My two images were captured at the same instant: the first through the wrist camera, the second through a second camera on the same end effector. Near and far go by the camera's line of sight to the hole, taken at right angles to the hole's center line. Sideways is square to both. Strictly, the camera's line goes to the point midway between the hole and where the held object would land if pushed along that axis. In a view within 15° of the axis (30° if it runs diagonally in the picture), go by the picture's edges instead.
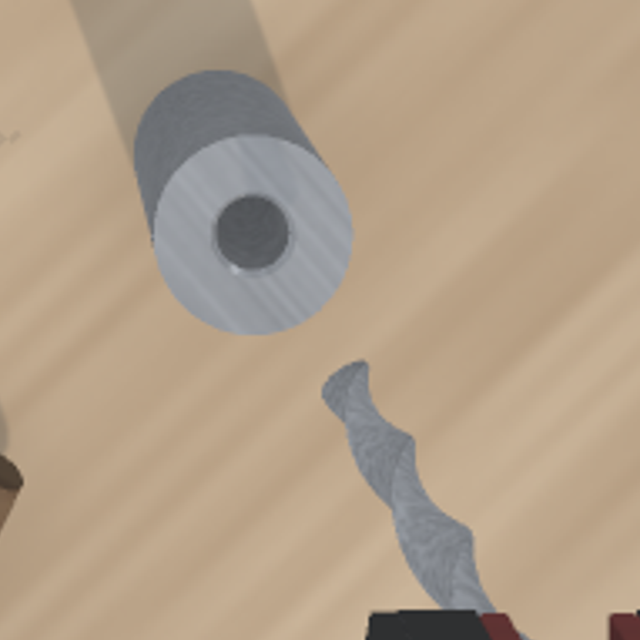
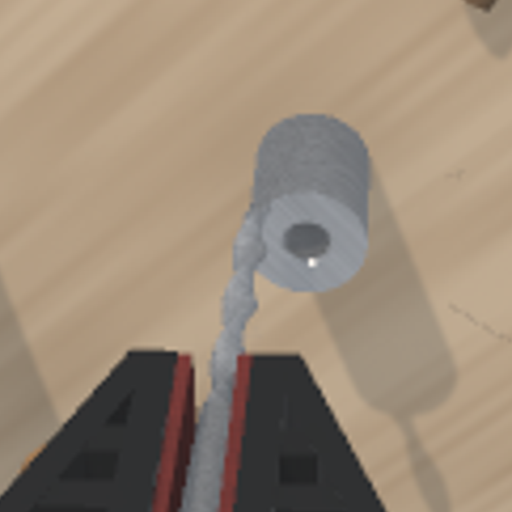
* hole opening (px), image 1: (253, 235)
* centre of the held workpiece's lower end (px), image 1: (345, 380)
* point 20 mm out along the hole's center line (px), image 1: (320, 388)
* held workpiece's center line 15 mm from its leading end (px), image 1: (426, 524)
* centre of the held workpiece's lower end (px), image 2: (257, 212)
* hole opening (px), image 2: (306, 243)
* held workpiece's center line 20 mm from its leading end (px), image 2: (234, 334)
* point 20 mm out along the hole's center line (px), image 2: (297, 361)
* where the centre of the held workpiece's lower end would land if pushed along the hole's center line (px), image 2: (260, 187)
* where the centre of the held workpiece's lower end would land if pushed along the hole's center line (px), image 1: (327, 343)

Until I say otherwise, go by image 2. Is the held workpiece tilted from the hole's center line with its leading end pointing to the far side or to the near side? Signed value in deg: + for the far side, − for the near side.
-1

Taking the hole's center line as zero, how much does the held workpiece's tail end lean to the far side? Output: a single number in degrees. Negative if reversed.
+1

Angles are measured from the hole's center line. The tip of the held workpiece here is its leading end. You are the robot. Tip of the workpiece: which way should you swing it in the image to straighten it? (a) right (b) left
b

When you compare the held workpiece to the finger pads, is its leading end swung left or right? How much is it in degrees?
2° right

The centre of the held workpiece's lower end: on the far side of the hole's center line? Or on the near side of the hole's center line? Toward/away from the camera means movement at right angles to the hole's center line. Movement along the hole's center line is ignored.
near side

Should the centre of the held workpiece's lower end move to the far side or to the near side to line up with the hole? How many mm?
6.4 mm to the far side
